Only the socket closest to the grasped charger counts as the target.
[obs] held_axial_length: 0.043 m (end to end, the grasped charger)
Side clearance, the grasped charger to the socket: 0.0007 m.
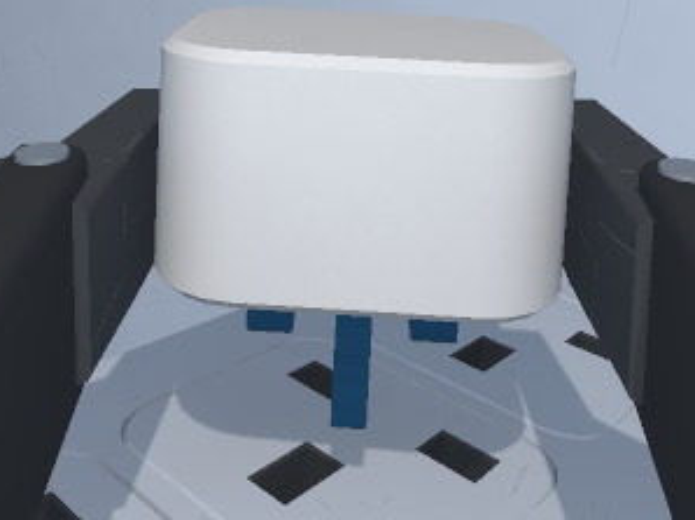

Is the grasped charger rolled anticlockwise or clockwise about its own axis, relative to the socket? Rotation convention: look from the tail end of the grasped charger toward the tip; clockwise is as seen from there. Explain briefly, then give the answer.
Across its tip, its midline runs from (237, 364) to (463, 378)
Matched to the socket, that would run from (270, 328) to (445, 422)
So it's rolled about 39° anticlockwise
Answer: Anticlockwise
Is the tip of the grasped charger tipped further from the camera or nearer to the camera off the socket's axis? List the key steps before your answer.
If it were straight, the grasped charger would be seen about 62° from end-on
It's seen about 59° from end-on
Its tail end leans 62 - 59 = 3° nearer to the camera, so its tip points further from the camera
Answer: Further
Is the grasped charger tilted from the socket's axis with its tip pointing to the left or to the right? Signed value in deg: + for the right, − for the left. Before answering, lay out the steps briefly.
Tip at (349, 371)
30 mm back along its center line: (362, 135)
If it were straight, that would be at (373, 132)
The difference has a component of 10.6 px to the left
At about 8.15 px/mm, that's 10.6 / 8.15 = 1.3 mm
Its tail end leans asin(1.3 / 30) = 2° that way, so its tip points to the right
Answer: +2
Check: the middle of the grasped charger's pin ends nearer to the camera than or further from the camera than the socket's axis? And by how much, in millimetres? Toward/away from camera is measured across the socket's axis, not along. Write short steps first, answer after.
Tip at (349, 371), socket at (339, 444)
Gap along the axis ≈ 7.6 mm
Pushed straight in, it lands at (344, 431)
Its miss has a component of 14.1 px further from the camera
Scale that way ≈ 4.9 px/mm
Offset = 14.1 / 4.9 = 2.9 mm
Answer: Further, 2.9 mm
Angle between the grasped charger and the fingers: 92°
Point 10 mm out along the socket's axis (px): (346, 363)
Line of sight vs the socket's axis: 58°
